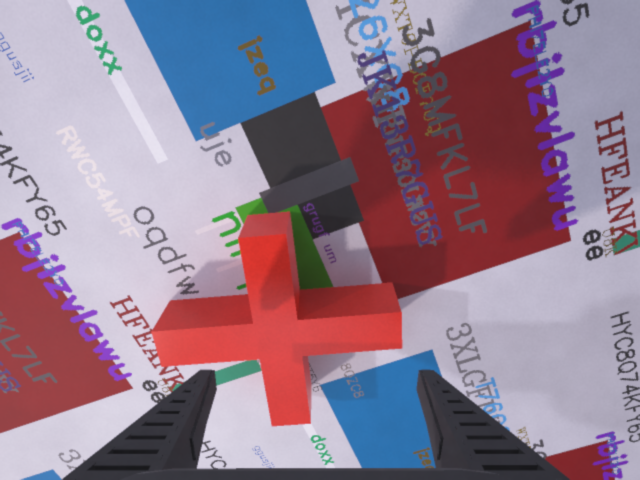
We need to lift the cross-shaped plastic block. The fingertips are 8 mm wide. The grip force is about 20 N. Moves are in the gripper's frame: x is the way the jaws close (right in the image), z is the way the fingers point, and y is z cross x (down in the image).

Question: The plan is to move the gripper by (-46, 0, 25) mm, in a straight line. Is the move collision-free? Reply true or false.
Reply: false

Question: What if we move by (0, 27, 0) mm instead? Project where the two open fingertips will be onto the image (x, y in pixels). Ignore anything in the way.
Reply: (223, 443) and (409, 443)

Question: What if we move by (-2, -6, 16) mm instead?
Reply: (218, 332) and (402, 332)

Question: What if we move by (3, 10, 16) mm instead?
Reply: (235, 368) and (412, 368)
